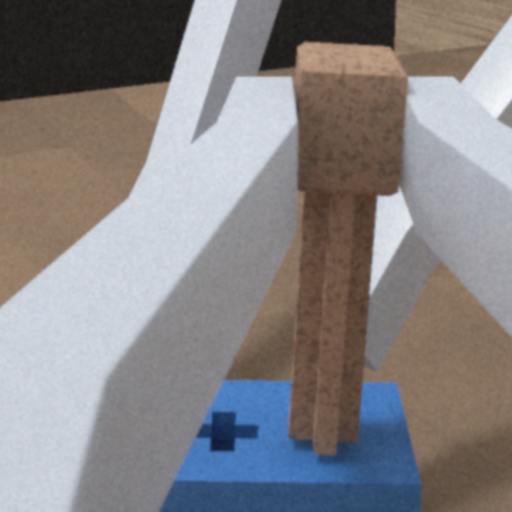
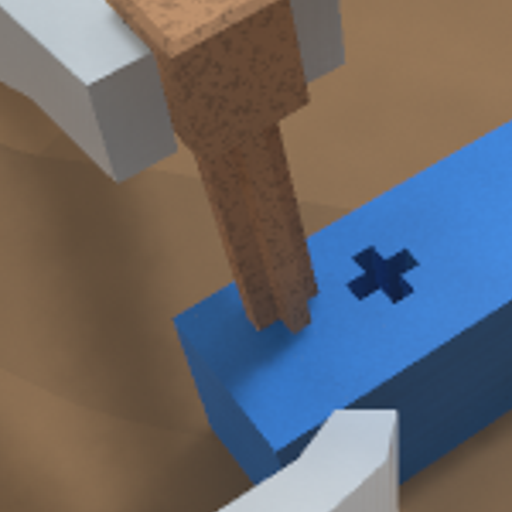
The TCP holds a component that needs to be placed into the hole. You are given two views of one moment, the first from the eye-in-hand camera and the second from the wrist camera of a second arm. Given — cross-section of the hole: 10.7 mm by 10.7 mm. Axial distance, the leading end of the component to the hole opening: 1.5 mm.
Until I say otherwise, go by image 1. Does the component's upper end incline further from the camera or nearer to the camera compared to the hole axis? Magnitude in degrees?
0°

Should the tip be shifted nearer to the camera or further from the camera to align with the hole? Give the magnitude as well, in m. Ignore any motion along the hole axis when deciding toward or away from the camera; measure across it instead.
Further, 0.0027 m

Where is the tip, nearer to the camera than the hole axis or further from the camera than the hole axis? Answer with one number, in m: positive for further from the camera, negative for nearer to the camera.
-0.0027

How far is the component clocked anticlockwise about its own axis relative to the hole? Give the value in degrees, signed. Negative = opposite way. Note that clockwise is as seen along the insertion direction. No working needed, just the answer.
0

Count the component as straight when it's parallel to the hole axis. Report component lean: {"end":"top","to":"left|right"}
{"end":"top","to":"right"}

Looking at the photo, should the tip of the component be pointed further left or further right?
It should be pointed further right.

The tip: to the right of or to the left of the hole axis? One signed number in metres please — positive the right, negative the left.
0.0148
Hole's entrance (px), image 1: (223, 431)
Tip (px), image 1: (322, 435)
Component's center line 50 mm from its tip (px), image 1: (346, 108)
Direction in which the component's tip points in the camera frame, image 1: [-0.06, 0.98, 0.18]
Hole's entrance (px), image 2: (382, 274)
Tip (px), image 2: (283, 306)
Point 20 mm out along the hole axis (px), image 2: (372, 179)
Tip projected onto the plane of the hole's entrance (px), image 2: (284, 312)
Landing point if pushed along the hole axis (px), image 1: (322, 444)

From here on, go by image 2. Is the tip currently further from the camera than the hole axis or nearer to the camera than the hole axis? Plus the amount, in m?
Nearer, 0.0039 m
